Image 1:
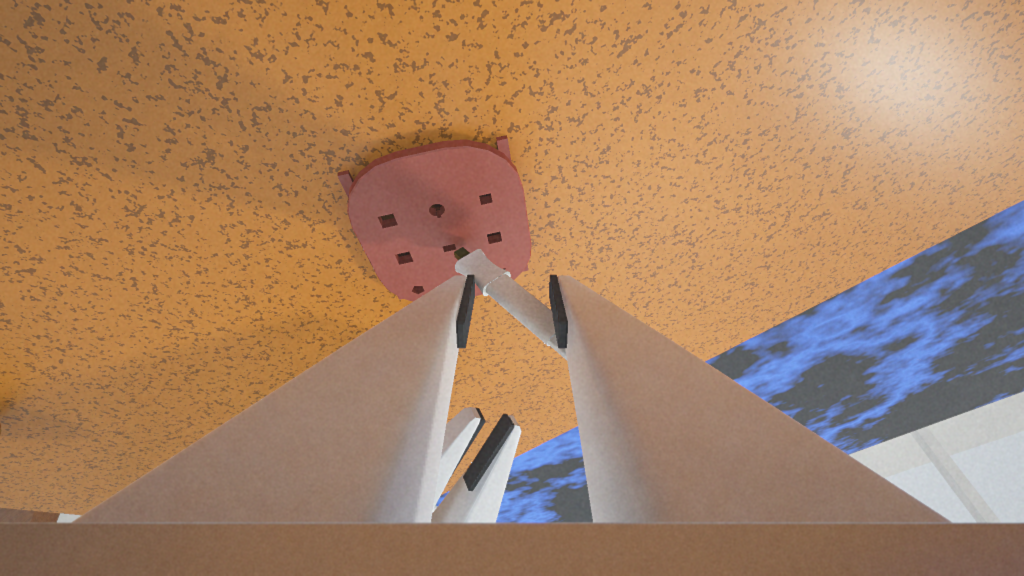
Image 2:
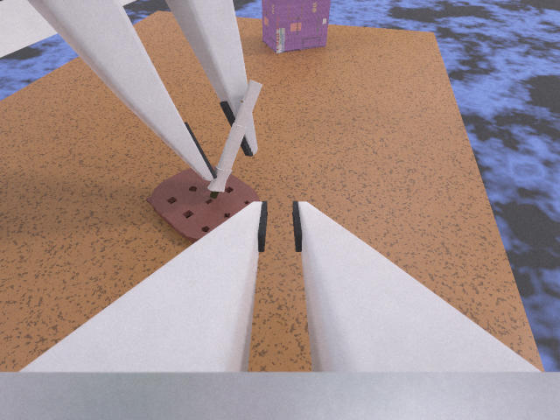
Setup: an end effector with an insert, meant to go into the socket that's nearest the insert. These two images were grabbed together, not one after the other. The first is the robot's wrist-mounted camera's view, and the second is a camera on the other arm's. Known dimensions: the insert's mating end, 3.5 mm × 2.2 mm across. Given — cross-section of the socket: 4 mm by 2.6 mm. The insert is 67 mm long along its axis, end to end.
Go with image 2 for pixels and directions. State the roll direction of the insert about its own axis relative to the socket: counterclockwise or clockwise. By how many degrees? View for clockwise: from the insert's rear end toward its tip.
clockwise, 7.8°
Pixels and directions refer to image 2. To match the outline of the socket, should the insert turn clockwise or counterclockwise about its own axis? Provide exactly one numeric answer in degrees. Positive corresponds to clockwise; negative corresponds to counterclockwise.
-7.8
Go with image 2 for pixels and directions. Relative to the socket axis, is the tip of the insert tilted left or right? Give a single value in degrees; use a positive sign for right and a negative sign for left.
-27.4
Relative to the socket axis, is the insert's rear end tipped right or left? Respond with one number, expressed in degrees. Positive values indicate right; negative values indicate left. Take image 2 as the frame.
27.4
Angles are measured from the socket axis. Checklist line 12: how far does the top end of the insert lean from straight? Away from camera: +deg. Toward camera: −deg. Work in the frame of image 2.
15.6°
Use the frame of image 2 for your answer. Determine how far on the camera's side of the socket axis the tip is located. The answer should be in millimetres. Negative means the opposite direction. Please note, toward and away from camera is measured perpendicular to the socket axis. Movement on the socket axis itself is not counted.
-0.8
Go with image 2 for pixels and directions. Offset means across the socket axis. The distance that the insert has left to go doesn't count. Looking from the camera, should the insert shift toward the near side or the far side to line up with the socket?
Near side
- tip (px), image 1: (458, 251)
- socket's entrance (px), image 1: (449, 248)
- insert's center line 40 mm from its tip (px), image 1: (547, 326)
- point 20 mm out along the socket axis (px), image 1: (456, 296)
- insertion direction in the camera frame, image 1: [-0.18, -0.74, 0.64]
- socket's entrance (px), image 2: (209, 201)
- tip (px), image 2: (213, 197)
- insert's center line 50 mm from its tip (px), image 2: (244, 114)
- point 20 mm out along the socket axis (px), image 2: (204, 173)
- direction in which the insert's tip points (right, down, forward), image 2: [-0.39, 0.85, 0.34]
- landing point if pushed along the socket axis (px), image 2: (213, 199)
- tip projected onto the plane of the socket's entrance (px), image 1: (457, 247)
